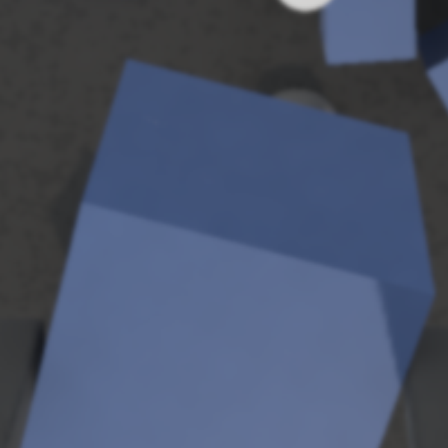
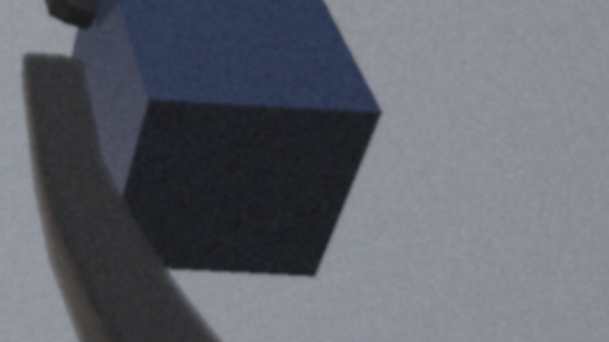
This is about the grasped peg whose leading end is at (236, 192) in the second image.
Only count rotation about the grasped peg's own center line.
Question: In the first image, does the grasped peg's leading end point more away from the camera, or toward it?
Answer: Away
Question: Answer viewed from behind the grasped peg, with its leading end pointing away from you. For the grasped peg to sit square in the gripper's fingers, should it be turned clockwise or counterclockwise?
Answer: Counterclockwise
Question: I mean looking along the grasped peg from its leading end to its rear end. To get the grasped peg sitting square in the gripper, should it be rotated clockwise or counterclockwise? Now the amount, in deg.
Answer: 15° clockwise
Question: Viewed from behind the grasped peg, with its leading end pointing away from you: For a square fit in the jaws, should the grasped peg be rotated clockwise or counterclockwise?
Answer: Counterclockwise
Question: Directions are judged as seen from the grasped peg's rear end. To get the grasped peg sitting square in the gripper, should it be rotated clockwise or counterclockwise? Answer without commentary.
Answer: Counterclockwise
